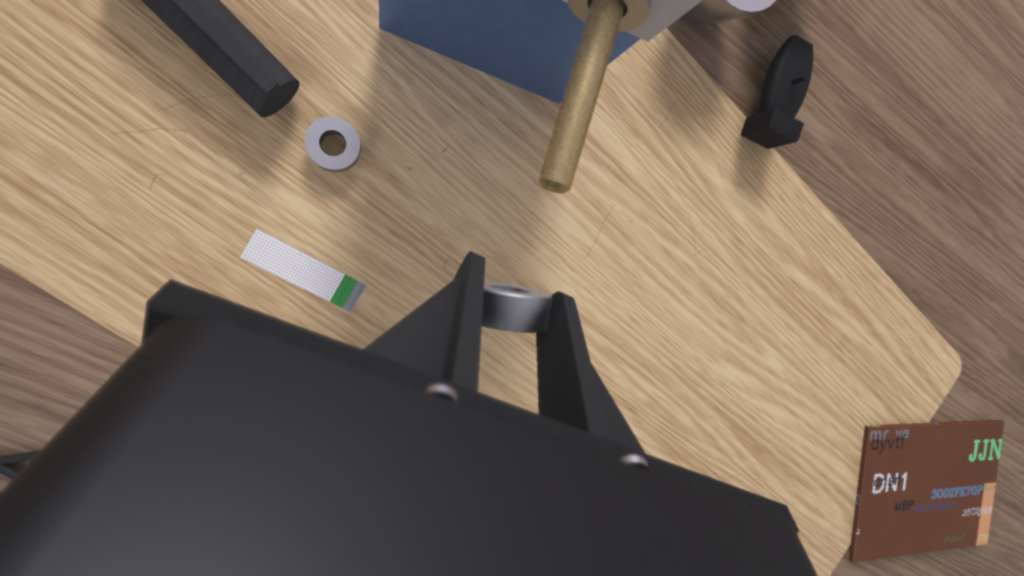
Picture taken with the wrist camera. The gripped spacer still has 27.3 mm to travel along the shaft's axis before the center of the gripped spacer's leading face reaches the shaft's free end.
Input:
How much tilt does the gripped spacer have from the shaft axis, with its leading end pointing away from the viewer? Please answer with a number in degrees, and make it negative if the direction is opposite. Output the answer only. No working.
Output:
-6
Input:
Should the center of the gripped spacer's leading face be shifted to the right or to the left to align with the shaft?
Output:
Right
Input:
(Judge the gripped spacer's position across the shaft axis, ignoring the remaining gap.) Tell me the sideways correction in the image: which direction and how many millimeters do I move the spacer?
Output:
Right, 3.3 mm
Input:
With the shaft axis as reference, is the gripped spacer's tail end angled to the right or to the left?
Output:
Right
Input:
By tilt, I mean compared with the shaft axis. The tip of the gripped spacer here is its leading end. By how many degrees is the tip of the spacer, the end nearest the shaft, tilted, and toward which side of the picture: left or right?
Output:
8° to the left
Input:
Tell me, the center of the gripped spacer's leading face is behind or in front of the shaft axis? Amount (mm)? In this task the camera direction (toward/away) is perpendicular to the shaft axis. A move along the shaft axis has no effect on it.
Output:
In front, 4.3 mm
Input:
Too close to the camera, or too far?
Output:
Too close.
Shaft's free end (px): (553, 189)
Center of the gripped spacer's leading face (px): (509, 288)
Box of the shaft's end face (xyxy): [541, 185, 564, 193]
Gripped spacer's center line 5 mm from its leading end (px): (506, 308)
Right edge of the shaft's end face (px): (564, 193)
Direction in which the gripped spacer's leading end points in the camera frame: [0.15, -0.98, -0.11]
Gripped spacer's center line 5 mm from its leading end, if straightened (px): (504, 308)
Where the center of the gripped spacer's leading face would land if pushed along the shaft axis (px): (541, 182)
